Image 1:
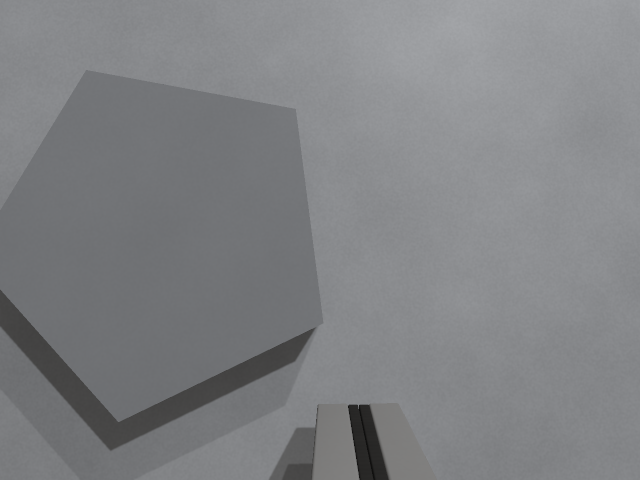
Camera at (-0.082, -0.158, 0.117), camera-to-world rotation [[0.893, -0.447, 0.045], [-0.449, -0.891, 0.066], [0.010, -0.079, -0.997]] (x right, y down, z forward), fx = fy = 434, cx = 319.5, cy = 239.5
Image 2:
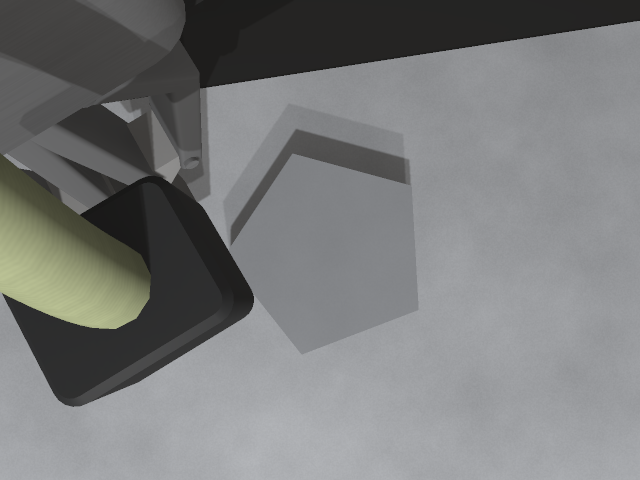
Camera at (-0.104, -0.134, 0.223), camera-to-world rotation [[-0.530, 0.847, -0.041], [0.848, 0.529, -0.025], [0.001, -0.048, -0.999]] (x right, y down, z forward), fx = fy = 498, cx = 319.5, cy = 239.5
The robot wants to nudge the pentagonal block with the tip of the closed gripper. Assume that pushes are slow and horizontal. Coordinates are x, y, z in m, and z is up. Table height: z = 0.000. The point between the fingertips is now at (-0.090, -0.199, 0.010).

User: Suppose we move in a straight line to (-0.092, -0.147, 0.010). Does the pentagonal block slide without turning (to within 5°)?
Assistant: No.
